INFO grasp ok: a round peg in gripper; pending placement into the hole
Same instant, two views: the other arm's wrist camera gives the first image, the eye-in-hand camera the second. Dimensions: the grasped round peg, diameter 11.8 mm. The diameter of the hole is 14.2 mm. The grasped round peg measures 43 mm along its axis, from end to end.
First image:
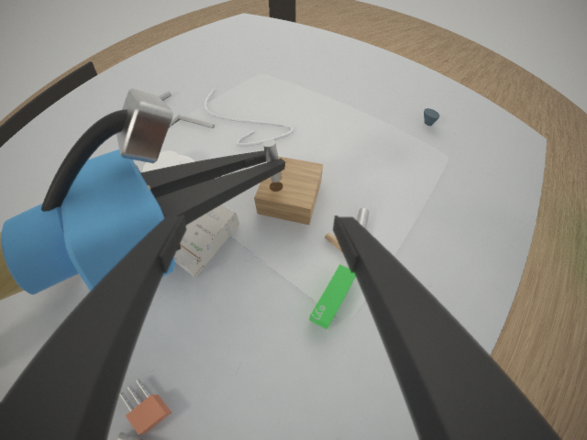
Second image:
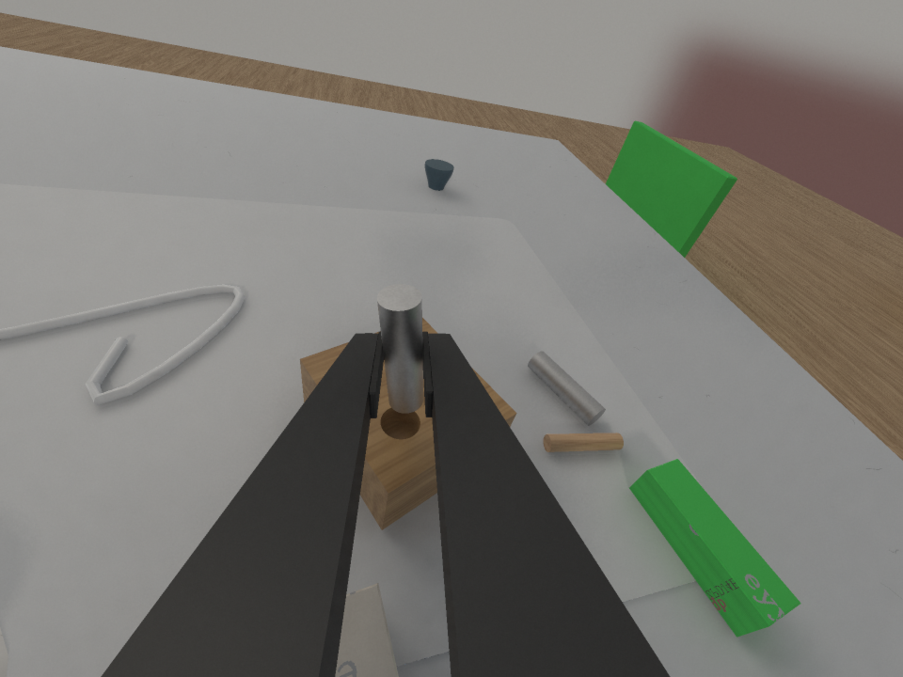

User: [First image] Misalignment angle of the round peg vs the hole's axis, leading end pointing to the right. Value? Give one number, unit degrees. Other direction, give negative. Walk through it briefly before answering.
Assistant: Leading end at (276, 178)
30 mm back along its center line: (271, 154)
If it were straight, that would be at (274, 156)
The difference has a component of 2.8 px to the left
At about 1.08 px/mm, that's 2.8 / 1.08 = 2.6 mm
Its tail end leans asin(2.6 / 30) = 5° that way, so its leading end points to the right
Final answer: +5
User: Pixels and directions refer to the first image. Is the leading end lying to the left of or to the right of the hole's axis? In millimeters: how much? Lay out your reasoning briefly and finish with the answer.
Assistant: Leading end at (276, 178), hole at (276, 186)
Gap along the axis ≈ 12.4 mm
Pushed straight in, it lands at (277, 186)
Its miss has a component of 0.9 px to the right
Scale that way ≈ 0.96 px/mm
Offset = 0.9 / 0.96 = 0.9 mm
Final answer: 0.9 mm right
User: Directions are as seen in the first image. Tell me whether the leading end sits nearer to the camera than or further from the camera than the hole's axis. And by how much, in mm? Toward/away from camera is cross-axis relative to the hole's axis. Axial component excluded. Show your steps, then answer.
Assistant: The first image: leading end at (276, 178), hole at (276, 186)
The second image: leading end at (406, 399), hole at (400, 422)
Let g be the gap along the axis, d the offset away from the first image's camera, and s the offset to the right in the first image
s ≈ 0.9 mm
In the first image it looks 8.0 mm out along the axis: 0.66 g + 0.75 d = 8.0
In the second image it looks 0.5 mm across the axis (right is positive): -0.88 d + 0.47 s = 0.5
Solving: g = 12.2 mm, d = -0.1 mm
Final answer: 0.1 mm nearer
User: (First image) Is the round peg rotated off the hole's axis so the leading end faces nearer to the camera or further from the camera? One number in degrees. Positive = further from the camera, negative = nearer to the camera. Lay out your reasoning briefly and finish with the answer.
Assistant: If it were straight, the round peg would be seen about 43° from end-on
It's seen about 50° from end-on
Its tail end leans 50 - 43 = 7° further from the camera, so its leading end points nearer to the camera
Final answer: -7
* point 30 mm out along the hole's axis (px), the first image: (274, 166)
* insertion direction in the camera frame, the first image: [0.01, 0.56, 0.83]
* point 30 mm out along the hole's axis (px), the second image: (410, 364)
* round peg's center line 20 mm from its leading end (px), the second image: (403, 357)
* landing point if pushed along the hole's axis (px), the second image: (402, 420)
